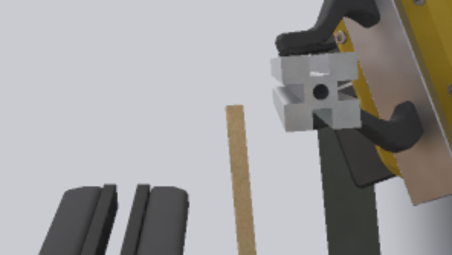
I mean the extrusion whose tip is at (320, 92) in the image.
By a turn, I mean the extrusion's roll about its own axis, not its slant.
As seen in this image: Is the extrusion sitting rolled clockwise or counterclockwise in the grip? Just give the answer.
clockwise

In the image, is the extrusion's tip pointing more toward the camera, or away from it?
toward

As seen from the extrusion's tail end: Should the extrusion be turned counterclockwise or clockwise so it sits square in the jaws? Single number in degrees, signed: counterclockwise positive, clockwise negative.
-16

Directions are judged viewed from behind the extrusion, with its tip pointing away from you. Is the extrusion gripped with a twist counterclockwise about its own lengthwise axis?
yes

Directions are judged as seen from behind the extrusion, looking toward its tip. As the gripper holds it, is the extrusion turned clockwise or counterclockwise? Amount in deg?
16 deg counterclockwise
